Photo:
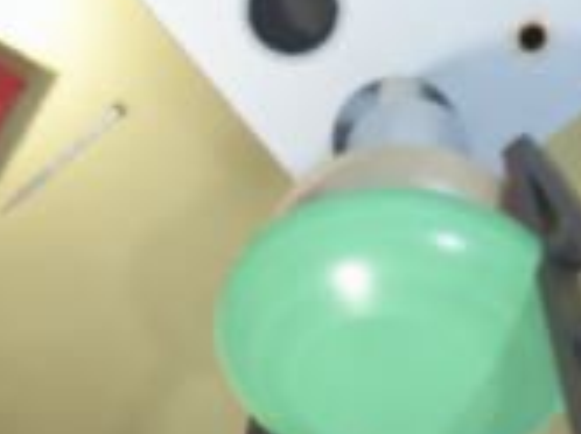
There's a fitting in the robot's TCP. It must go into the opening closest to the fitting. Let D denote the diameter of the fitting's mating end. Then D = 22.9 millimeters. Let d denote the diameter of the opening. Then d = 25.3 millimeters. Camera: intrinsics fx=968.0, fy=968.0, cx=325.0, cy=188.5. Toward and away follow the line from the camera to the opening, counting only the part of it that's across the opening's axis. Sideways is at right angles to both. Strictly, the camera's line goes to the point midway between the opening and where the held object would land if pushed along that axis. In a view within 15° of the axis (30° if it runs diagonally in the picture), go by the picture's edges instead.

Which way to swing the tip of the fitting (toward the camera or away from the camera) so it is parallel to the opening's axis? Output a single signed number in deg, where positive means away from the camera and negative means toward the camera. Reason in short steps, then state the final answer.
Tip at x=409, y=150
50 mm back along its center line: x=397, y=334
If it were straight, that would be at x=453, y=254
The difference has a component of 60.9 px away from the camera
At about 6.55 px/mm, that's 60.9 / 6.55 = 9.3 mm
Its tail end leans asin(9.3 / 50) = 11° that way, so its tip points toward the camera
So: 11

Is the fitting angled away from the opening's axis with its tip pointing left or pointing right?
Right

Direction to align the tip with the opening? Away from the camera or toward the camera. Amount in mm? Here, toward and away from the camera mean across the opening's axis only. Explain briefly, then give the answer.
Tip at x=409, y=150, opening at x=396, y=140
Gap along the axis ≈ 13.5 mm
Pushed straight in, it lands at x=401, y=130
Its miss has a component of 6.7 px toward the camera
Scale that way ≈ 4.84 px/mm
Offset = 6.7 / 4.84 = 1.4 mm
So: Away, 1.4 mm
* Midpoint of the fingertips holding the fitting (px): x=400, y=241
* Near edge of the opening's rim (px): x=373, y=82
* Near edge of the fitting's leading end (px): x=387, y=101
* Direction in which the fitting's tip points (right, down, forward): [0.11, -0.55, 0.83]
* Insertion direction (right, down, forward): [-0.04, -0.32, 0.95]
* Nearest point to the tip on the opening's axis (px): x=404, y=160
